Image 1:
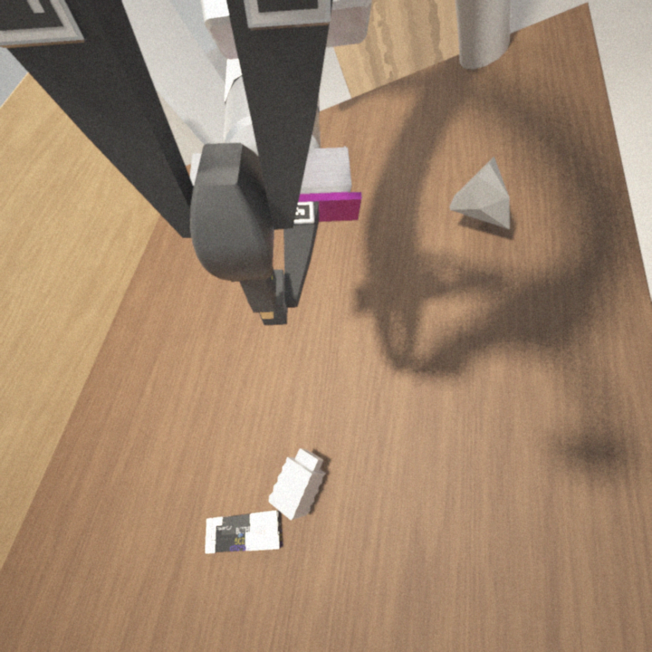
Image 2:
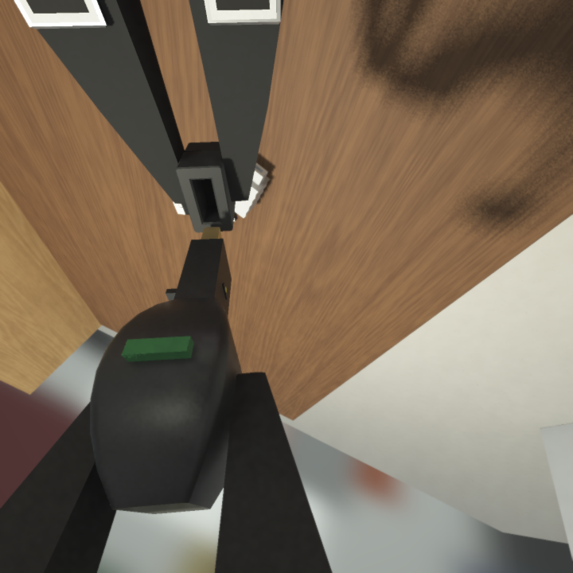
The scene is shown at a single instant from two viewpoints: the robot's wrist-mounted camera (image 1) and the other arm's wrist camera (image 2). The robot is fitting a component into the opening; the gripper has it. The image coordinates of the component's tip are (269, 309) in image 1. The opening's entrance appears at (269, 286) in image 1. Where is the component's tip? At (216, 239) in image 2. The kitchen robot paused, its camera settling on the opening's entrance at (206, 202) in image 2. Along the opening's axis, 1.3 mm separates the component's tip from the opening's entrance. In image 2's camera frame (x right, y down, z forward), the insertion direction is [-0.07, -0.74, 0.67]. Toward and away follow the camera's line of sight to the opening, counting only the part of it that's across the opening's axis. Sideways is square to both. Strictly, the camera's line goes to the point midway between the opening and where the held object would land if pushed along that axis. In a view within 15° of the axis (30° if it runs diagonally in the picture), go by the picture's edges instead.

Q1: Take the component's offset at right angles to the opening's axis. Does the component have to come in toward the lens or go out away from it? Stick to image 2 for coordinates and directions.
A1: in

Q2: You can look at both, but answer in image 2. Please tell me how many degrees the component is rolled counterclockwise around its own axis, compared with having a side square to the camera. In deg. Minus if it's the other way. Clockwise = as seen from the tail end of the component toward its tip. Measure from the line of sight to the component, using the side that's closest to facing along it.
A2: 19

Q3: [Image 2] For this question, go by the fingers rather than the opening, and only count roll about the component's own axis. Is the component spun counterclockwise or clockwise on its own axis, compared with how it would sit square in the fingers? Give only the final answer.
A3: Clockwise

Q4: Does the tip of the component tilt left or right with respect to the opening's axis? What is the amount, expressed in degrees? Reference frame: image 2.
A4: 0°

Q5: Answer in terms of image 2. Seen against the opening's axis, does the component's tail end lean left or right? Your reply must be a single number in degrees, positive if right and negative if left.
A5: 0
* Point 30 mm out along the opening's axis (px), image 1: (259, 253)
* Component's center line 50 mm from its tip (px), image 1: (248, 247)
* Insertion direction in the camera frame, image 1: [0.01, 0.44, 0.90]
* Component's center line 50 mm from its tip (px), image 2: (198, 342)
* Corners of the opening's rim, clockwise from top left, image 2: (191, 180), (210, 179), (220, 222), (203, 223)
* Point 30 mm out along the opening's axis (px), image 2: (194, 253)
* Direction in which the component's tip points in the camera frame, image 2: [-0.07, -0.73, 0.68]
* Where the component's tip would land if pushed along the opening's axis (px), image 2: (217, 237)
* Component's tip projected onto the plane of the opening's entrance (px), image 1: (270, 310)

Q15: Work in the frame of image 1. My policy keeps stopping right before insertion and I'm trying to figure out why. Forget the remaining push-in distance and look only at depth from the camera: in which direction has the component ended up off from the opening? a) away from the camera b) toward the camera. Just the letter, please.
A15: b

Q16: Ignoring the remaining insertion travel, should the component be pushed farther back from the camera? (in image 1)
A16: Yes.
